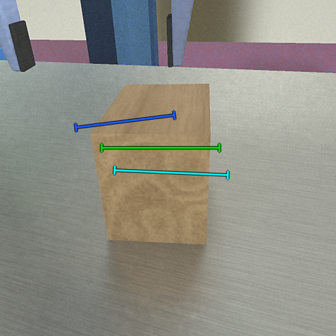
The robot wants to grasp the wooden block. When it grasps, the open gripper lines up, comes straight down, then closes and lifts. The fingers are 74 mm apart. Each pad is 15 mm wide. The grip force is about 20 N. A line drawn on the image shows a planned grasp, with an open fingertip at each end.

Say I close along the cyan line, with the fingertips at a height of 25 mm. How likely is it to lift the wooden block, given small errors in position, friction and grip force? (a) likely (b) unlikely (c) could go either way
a
